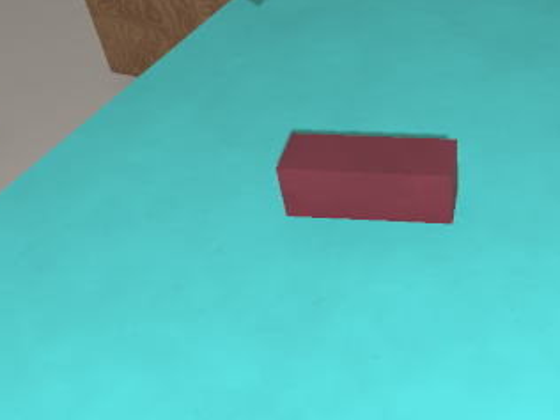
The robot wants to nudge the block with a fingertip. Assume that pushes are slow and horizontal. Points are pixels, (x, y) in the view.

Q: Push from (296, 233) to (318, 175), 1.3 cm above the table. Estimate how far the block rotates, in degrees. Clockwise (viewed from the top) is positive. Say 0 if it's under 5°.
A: 24
